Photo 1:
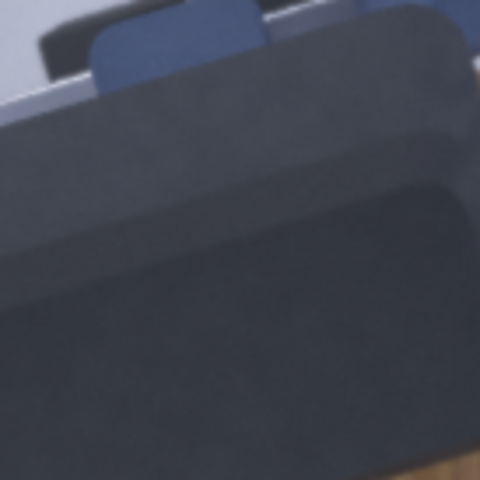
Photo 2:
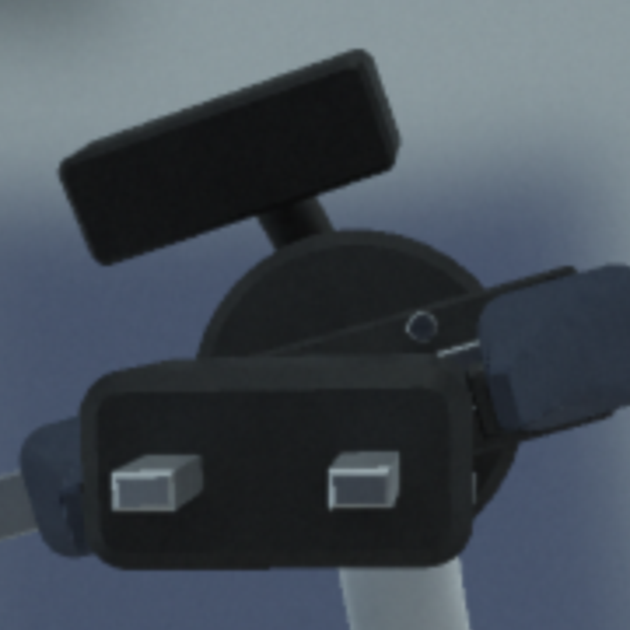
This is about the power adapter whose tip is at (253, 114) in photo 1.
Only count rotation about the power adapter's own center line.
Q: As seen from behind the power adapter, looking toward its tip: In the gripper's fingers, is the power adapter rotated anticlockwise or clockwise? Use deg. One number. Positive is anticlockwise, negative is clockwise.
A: 15
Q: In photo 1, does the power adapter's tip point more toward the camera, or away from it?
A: Away
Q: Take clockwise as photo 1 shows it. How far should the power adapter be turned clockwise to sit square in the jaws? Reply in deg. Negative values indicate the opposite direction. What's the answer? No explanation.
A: 15
